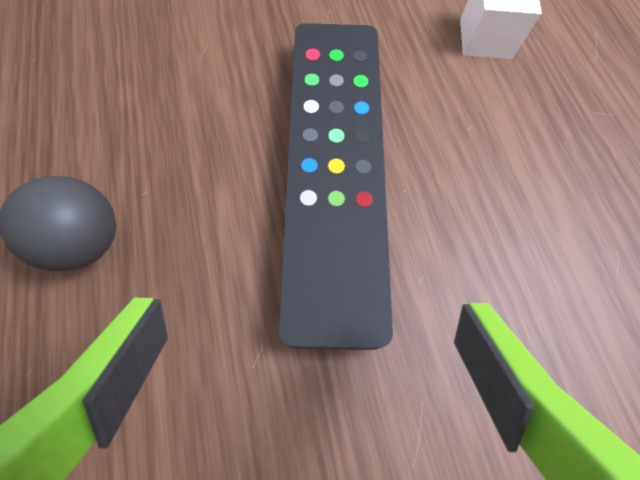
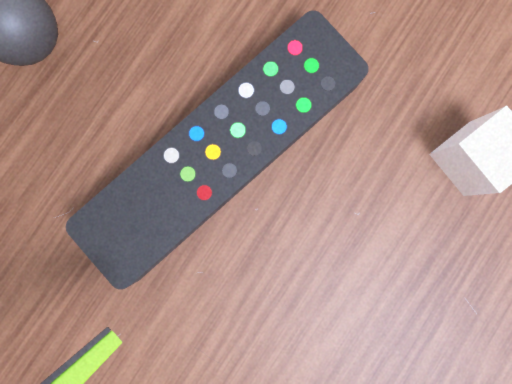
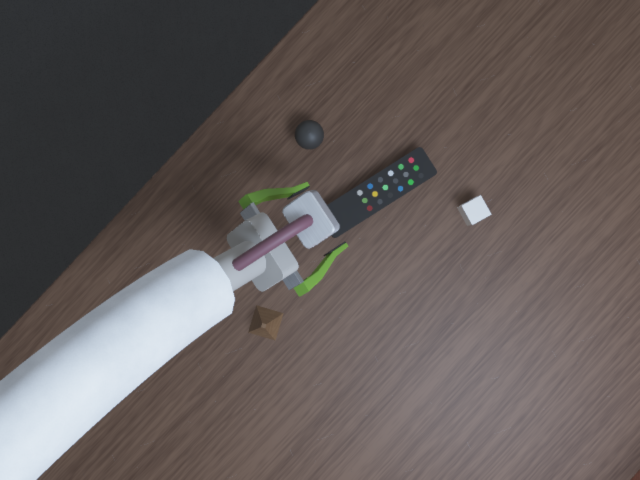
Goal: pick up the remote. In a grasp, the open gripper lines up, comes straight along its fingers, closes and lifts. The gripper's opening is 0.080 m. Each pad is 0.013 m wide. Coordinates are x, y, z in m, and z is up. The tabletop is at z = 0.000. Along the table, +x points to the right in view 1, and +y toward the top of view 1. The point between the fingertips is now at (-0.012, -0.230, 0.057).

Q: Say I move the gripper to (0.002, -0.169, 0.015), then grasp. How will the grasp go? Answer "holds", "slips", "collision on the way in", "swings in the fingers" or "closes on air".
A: holds
